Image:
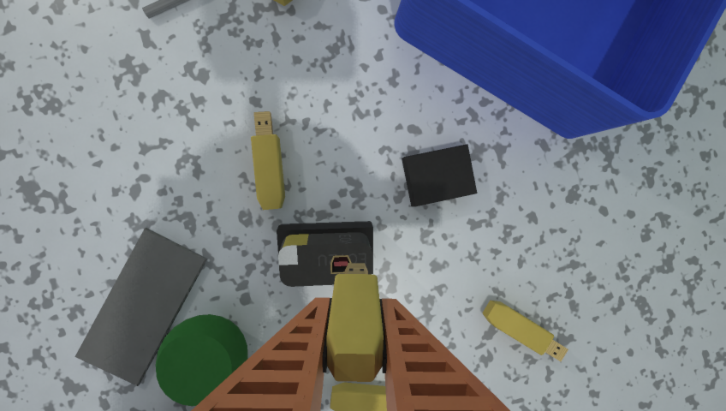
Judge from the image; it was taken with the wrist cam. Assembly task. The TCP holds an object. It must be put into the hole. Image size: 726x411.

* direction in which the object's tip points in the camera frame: [-0.01, -0.27, 0.96]
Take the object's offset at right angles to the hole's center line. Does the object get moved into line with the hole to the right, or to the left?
left
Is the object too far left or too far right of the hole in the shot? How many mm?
Right, 6 mm
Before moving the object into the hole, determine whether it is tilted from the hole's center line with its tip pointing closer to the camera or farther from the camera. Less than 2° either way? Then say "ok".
ok
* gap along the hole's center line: 42 mm
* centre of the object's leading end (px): (356, 272)
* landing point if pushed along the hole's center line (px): (350, 232)
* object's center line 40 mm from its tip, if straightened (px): (366, 342)
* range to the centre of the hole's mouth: 17.7 cm
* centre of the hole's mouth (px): (341, 264)
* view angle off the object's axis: 25°
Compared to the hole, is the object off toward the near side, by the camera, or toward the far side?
Toward the near side, 15 mm.
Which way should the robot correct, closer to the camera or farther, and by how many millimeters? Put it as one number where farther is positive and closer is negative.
+15 mm
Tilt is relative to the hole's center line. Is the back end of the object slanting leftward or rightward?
It slants leftward.
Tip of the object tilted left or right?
Right
